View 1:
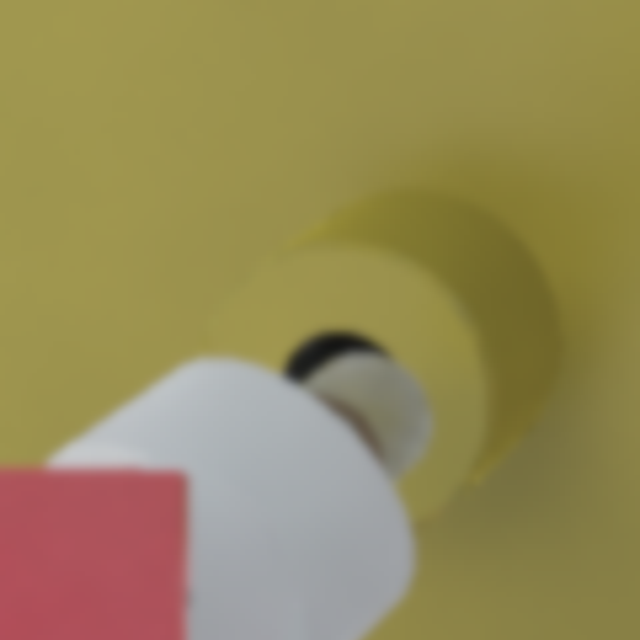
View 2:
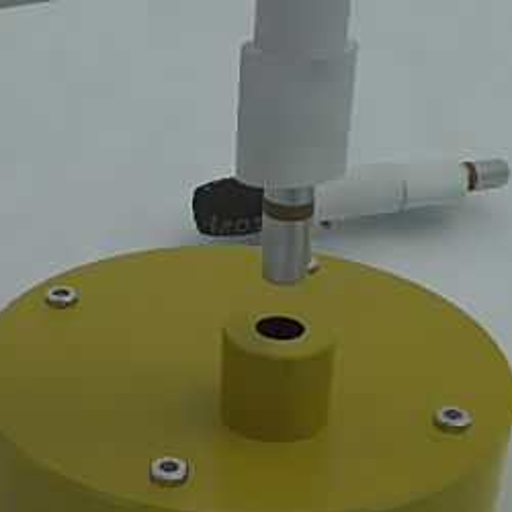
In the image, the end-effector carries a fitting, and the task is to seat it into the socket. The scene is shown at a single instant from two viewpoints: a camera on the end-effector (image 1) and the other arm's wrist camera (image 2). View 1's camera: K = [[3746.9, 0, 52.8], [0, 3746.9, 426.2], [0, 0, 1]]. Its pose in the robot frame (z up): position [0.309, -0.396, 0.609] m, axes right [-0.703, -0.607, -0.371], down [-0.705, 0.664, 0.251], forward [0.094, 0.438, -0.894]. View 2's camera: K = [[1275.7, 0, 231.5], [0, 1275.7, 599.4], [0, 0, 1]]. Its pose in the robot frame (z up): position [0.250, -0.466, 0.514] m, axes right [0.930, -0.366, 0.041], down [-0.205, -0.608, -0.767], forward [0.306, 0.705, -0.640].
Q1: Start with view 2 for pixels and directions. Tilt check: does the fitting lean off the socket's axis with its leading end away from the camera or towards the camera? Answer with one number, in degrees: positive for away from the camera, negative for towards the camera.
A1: 0
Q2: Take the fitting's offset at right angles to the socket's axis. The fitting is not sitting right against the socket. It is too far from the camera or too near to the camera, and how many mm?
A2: Too near to the camera, by 5.2 mm.
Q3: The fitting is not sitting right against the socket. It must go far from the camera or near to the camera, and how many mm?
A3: Far from the camera, by 5.2 mm.
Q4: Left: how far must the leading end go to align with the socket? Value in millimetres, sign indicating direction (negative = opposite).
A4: 0.0
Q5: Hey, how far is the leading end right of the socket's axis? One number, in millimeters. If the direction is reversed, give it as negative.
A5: 0.0
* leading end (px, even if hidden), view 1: [373, 413]
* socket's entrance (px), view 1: [342, 394]
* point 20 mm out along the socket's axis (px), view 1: [213, 498]
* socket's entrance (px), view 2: [280, 328]
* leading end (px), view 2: [283, 276]
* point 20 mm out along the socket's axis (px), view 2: [290, 187]
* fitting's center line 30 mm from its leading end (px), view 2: [300, 34]
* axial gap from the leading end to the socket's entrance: 10.2 mm
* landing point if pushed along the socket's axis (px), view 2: [278, 346]
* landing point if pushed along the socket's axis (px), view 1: [431, 364]
